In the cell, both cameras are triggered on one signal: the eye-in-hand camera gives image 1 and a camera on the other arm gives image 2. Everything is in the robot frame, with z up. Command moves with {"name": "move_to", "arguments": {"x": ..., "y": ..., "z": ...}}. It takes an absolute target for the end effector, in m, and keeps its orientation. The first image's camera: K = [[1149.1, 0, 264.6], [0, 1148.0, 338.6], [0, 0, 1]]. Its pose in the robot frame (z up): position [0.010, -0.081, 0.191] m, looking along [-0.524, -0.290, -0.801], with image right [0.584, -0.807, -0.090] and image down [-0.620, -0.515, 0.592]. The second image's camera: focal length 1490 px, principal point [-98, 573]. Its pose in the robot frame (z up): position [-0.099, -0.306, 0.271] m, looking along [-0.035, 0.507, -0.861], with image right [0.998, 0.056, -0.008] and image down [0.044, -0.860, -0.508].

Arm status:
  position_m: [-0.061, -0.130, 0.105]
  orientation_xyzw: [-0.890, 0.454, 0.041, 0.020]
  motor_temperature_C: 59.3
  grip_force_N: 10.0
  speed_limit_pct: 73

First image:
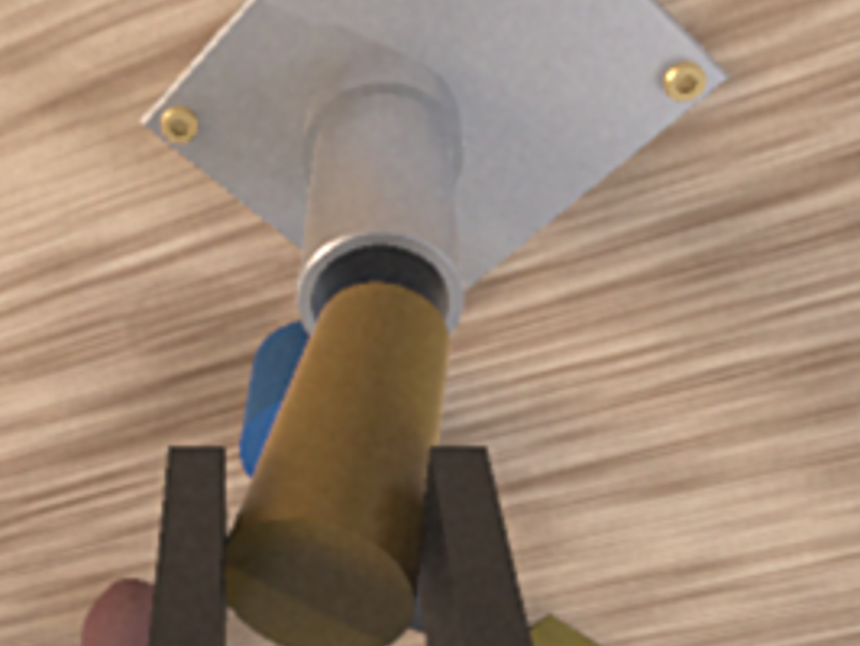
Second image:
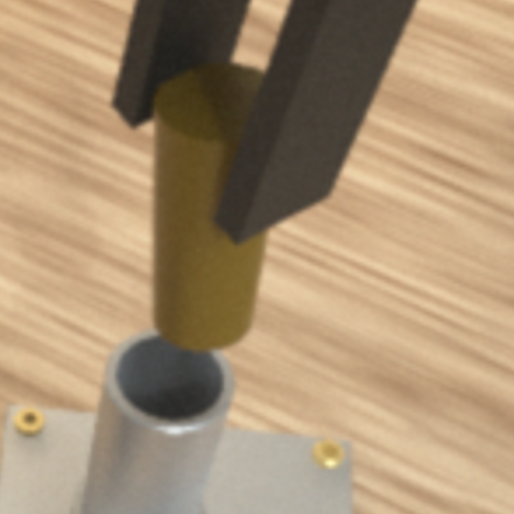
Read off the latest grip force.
10.0 N
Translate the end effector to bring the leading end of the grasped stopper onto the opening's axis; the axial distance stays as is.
{"name": "move_to", "arguments": {"x": -0.065, "y": -0.132, "z": 0.105}}
